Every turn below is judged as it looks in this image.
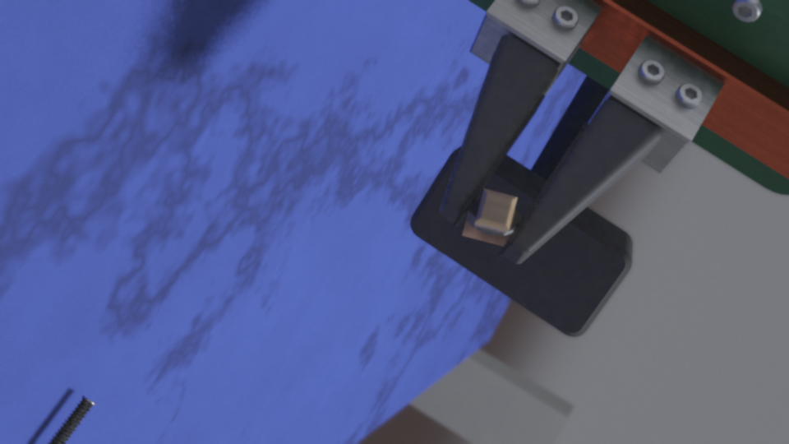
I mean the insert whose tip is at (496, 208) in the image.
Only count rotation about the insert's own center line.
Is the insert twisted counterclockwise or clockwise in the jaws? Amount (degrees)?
Counterclockwise, 19 degrees
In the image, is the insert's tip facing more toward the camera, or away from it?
Toward
